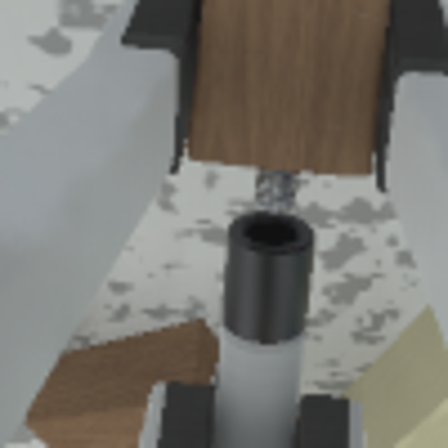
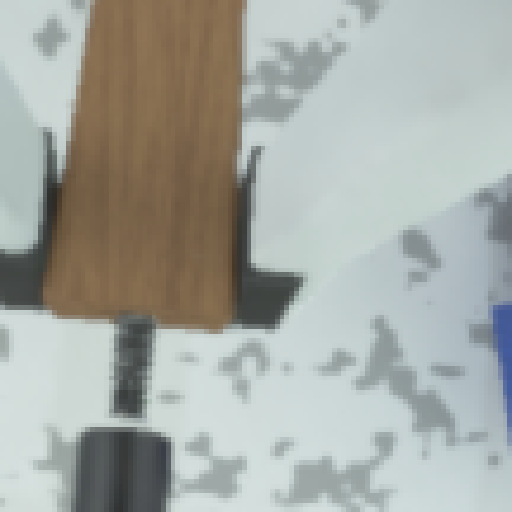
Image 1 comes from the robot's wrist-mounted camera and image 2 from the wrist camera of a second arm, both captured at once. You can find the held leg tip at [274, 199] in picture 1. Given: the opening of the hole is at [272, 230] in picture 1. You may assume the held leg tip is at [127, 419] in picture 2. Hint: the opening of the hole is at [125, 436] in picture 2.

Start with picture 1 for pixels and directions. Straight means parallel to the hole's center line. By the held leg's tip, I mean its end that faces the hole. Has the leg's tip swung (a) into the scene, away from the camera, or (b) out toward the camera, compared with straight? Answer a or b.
a

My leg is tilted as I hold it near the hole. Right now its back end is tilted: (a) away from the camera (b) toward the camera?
b

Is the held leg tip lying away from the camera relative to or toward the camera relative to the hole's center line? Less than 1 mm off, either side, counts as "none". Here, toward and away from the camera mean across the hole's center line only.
away

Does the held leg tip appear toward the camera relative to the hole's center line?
no
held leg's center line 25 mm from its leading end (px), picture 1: [291, 44]
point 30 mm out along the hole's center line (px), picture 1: [291, 22]
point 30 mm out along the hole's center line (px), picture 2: [144, 220]
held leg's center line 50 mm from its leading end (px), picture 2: [163, 57]
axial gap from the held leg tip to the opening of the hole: 3.0 mm
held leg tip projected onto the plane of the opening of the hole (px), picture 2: [125, 441]
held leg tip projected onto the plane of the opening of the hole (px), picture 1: [273, 219]

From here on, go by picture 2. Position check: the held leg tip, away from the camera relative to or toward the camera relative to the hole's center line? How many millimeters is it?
away, 3.2 mm

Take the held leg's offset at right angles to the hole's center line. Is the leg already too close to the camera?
No
